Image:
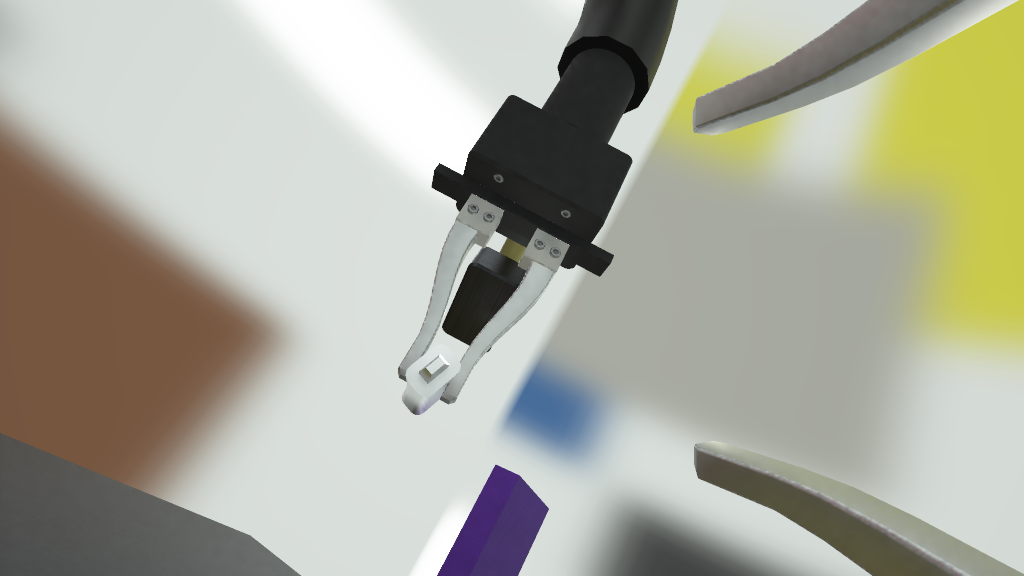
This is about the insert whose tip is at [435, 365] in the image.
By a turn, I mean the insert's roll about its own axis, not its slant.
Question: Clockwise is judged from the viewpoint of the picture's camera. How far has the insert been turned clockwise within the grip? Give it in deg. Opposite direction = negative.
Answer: 21
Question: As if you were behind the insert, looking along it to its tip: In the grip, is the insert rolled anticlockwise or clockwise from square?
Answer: anticlockwise
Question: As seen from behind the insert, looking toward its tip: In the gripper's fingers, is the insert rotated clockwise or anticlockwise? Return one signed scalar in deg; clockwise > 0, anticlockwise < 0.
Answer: -21
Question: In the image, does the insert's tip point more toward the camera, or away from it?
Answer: toward
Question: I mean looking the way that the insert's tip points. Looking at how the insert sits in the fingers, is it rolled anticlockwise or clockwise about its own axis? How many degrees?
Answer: anticlockwise, 21°
